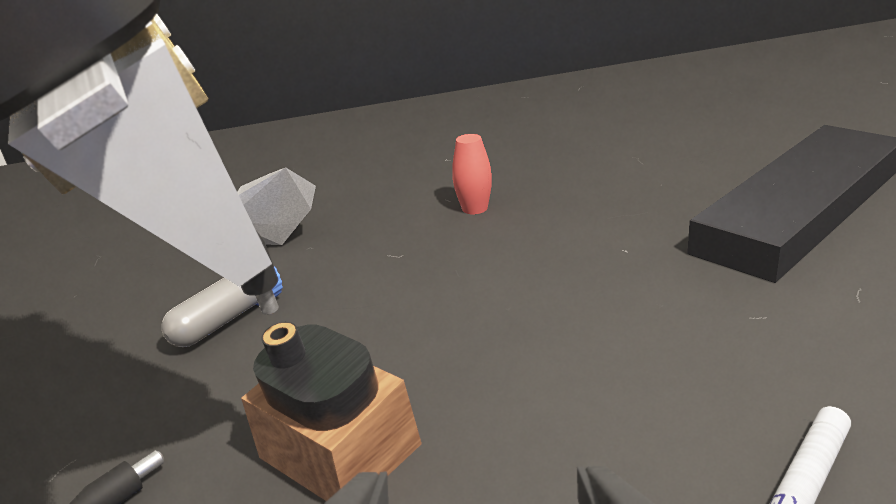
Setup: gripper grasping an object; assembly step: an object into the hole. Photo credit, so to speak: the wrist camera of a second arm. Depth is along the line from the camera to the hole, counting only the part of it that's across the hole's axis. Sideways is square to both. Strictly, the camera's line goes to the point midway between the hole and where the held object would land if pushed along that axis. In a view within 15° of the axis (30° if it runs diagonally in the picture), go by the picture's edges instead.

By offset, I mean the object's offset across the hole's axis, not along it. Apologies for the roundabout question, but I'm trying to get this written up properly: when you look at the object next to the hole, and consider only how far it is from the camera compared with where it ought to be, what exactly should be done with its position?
Move it closer to the camera
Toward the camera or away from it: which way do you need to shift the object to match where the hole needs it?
Toward
